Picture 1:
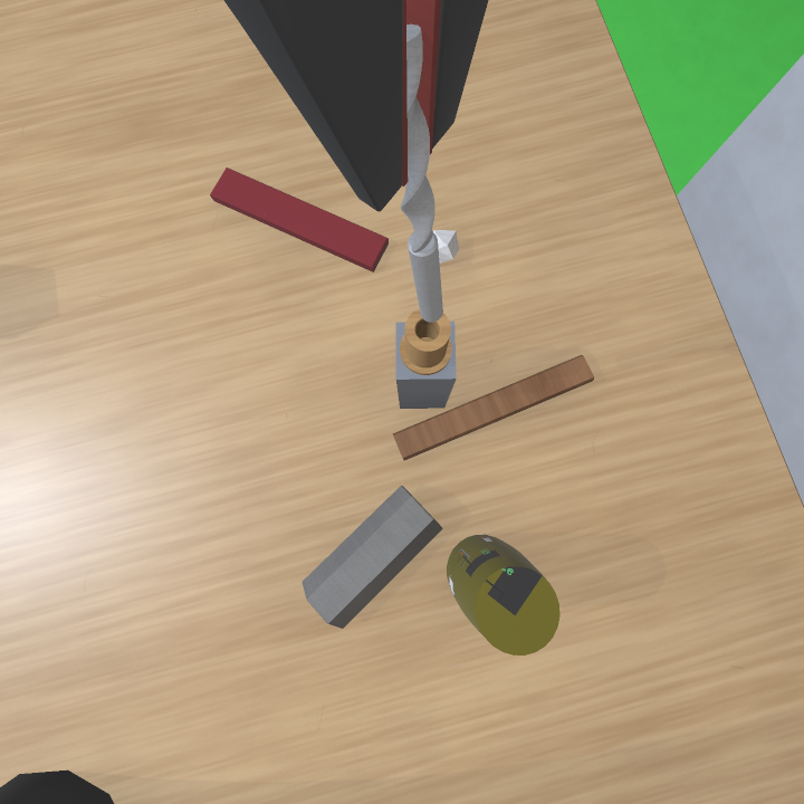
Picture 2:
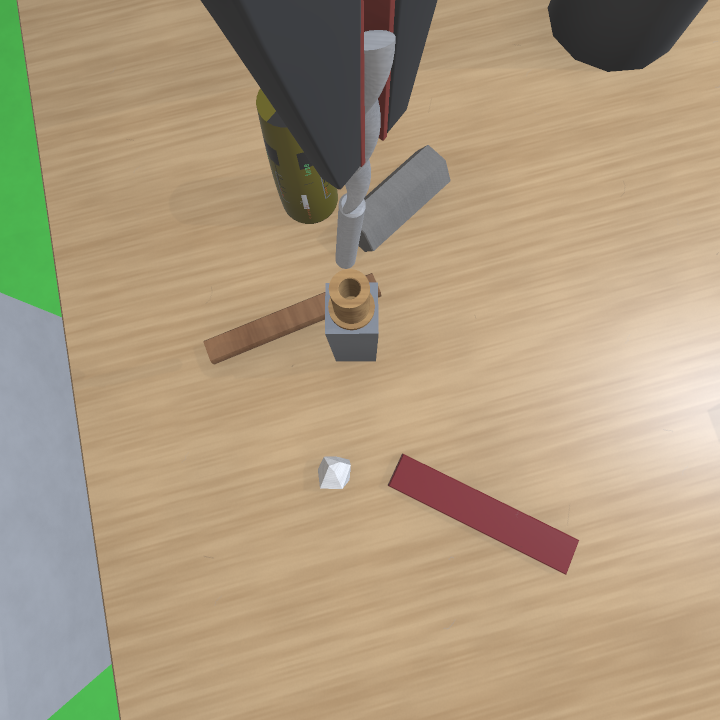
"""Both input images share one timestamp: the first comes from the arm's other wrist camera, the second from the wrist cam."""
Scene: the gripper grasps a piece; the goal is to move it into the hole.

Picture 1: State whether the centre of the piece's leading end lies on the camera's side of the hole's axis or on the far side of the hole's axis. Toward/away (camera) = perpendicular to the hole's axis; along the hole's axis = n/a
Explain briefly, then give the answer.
Picture 1: bottom at x=431, y=312, hole at x=427, y=329
Picture 2: bottom at x=345, y=259, hole at x=349, y=288
Let g be the gap along the axis, d the offset away from picture 1's camera, and s the offset to the right in picture 1
s ≈ 0.6 mm
In picture 1 it looks 4.5 mm out along the axis: 0.33 g + 0.94 d - 0.01 s = 4.5
In picture 2 it looks 8.6 mm out along the axis: 0.34 g - 0.91 d + 0.22 s = 8.6
Solving: g = 19.5 mm, d = -2.0 mm
Answer: camera's side

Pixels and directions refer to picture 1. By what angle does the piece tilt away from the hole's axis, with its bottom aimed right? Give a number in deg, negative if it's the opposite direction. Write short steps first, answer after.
Bottom at x=431, y=312
50 mm back along its center line: x=415, y=192
If it were straight, that would be at x=444, y=204
The difference has a component of 29.7 px left
At about 5.92 px/mm, that's 29.7 / 5.92 = 5.0 mm
Its top leans asin(5.0 / 50) = 6° that way, so its bottom points right
Answer: 6

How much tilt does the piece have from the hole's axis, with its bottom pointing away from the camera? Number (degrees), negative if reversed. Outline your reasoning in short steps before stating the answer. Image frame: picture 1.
Bottom at x=431, y=312
50 mm back along its center line: x=415, y=192
If it were straight, that would be at x=444, y=204
The difference has a component of 10.2 px away from the camera
At about 5.38 px/mm, that's 10.2 / 5.38 = 1.9 mm
Its top leans asin(1.9 / 50) = 2° that way, so its bottom points towards the camera
Answer: -2
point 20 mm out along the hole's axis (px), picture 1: x=430, y=304
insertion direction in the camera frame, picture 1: [0.02, 0.18, 0.98]
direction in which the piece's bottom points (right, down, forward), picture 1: [0.11, 0.23, 0.97]
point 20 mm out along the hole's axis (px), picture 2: x=346, y=265
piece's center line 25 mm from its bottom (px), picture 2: x=349, y=223
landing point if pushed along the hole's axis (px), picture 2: x=348, y=282
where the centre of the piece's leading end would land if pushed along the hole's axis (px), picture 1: x=429, y=335
